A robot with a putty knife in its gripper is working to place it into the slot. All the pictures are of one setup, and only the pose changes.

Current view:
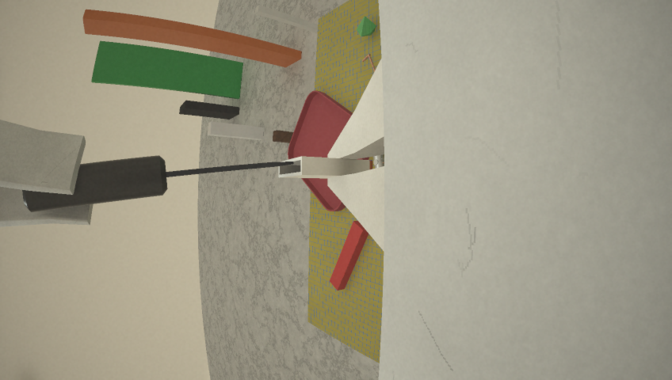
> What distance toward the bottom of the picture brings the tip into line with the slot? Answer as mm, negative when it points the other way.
1.6
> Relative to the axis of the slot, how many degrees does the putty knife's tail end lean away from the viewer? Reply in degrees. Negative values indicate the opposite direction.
-4.3
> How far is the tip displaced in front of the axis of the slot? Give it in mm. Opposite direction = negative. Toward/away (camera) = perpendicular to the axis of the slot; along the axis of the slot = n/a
-5.5
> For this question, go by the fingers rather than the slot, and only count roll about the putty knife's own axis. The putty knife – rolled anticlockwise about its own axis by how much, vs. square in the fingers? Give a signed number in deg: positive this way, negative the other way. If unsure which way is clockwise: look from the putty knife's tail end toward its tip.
-30.1
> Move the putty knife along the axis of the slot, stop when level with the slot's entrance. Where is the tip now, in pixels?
(284, 163)

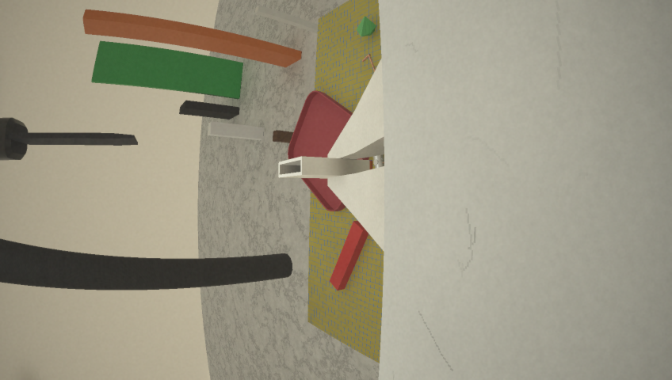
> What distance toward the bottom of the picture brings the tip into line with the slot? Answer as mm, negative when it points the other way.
9.3
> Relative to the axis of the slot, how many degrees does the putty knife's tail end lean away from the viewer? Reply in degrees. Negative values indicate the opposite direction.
-3.4
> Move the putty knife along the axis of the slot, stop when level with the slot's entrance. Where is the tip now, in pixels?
(289, 146)

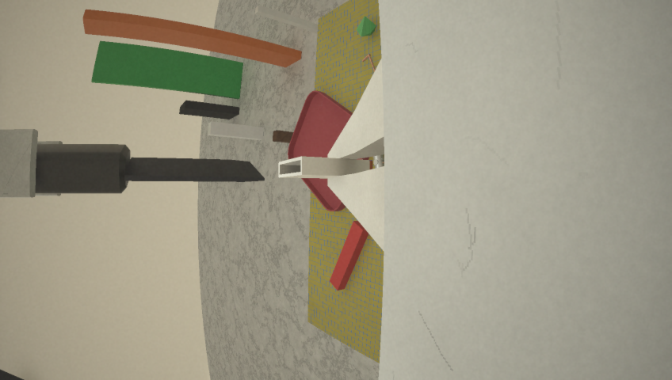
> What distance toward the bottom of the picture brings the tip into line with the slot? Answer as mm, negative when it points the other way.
-1.4
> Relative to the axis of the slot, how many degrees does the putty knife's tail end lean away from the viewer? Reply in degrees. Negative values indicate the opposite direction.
-2.4
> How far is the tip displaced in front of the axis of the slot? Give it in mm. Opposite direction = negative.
2.5
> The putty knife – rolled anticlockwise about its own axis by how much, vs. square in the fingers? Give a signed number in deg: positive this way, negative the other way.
-20.7
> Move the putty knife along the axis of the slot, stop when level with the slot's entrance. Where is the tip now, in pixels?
(291, 171)

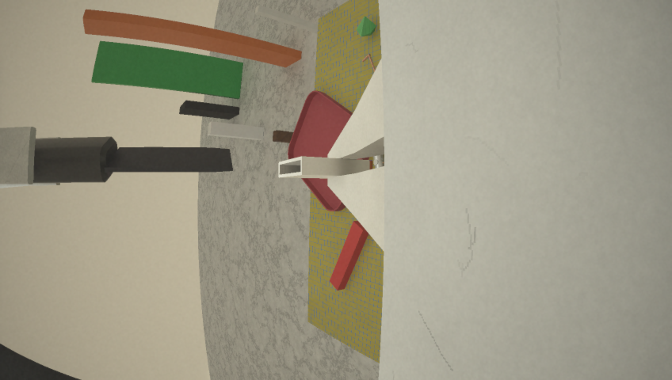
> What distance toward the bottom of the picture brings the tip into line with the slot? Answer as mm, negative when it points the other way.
2.9
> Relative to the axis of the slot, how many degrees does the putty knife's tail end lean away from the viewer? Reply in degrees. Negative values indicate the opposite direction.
5.6
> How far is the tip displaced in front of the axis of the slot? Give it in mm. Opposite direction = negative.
-4.1
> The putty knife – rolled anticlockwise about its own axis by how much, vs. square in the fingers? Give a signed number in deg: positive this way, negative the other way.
-26.6
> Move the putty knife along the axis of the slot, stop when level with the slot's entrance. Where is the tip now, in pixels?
(286, 161)
